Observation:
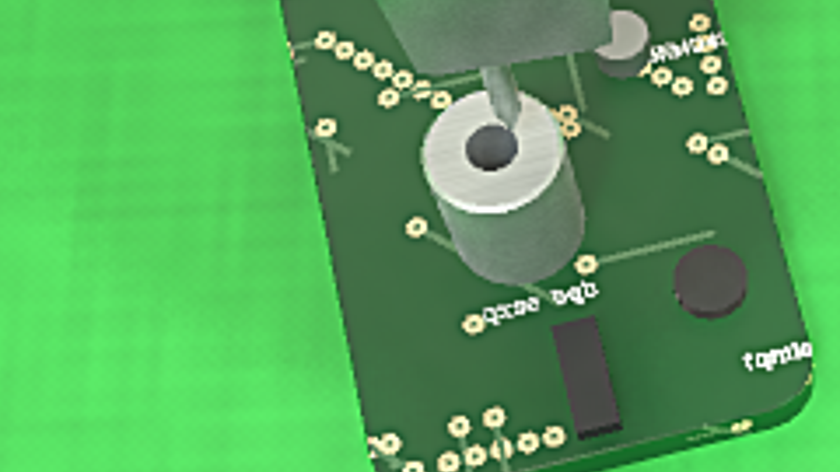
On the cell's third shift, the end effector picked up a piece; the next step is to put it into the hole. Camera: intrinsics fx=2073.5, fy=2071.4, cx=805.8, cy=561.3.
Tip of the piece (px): (513,128)
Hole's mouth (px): (491,147)
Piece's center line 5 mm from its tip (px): (504,98)
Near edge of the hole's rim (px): (499,169)
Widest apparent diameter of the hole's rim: 54 px
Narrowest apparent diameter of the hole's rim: 46 px
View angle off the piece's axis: 29°
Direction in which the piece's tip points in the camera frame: [0.00, 0.28, 0.96]
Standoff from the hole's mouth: 2.2 mm
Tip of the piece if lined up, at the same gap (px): (486,133)
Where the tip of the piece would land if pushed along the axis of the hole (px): (517,142)
